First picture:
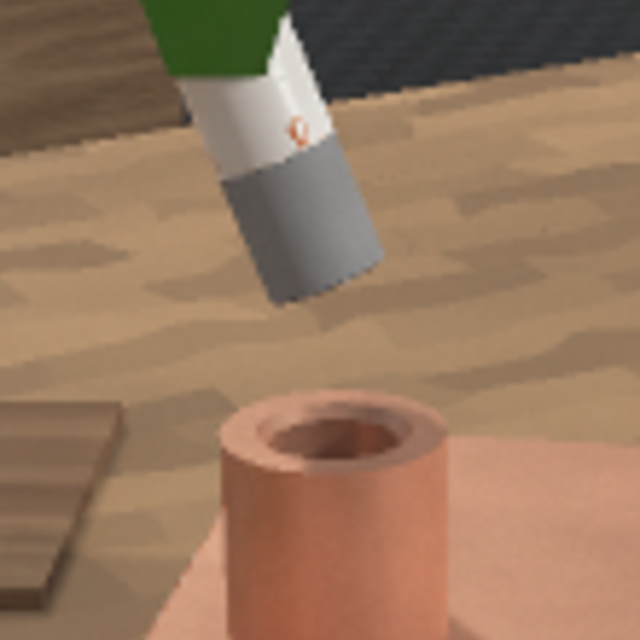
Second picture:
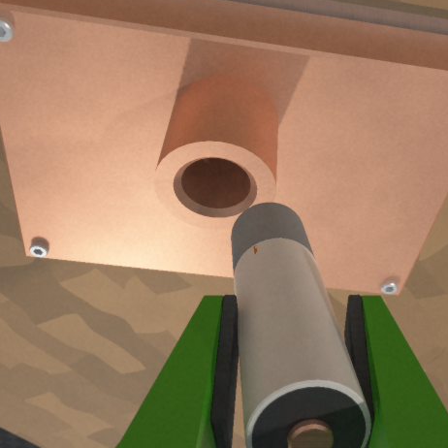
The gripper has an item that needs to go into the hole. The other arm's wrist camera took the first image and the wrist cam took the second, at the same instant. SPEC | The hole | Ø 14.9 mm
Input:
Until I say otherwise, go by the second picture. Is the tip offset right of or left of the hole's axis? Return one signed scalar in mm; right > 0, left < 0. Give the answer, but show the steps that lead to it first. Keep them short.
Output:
Tip at (267, 235), hole at (215, 188)
Gap along the axis ≈ 13.8 mm
Pushed straight in, it lands at (269, 186)
Its miss has a component of 54.1 px right
Scale that way ≈ 4.71 px/mm
Offset = 54.1 / 4.71 = 11.5 mm
Answer: +11.5
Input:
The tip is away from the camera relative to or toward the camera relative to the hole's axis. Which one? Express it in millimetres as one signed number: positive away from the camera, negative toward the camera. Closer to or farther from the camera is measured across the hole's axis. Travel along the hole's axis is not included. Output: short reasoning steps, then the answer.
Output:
The second picture: tip at (267, 235), hole at (215, 188)
The first picture: tip at (328, 281), hole at (333, 430)
Let g be the gap along the axis, d the offset away from the second picture's camera, and s the offset to the right in the second picture
s ≈ 11.5 mm
In the second picture it looks 7.5 mm out along the axis: 0.69 g + 0.72 d - 0.05 s = 7.5
In the first picture it looks 17.1 mm out along the axis: 0.93 g - 0.06 d + 0.36 s = 17.1
Solving: g = 13.8 mm, d = -2.0 mm
Answer: -2.0
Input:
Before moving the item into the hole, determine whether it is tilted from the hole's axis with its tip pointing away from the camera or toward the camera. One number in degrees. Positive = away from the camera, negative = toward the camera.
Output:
+22
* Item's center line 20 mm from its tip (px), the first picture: (260, 117)
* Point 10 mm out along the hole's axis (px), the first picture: (332, 346)
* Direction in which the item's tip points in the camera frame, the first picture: [0.38, 0.88, 0.28]
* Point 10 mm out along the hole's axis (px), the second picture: (210, 223)
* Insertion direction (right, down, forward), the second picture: [0.00, -0.64, 0.77]
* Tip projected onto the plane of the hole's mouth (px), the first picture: (331, 394)
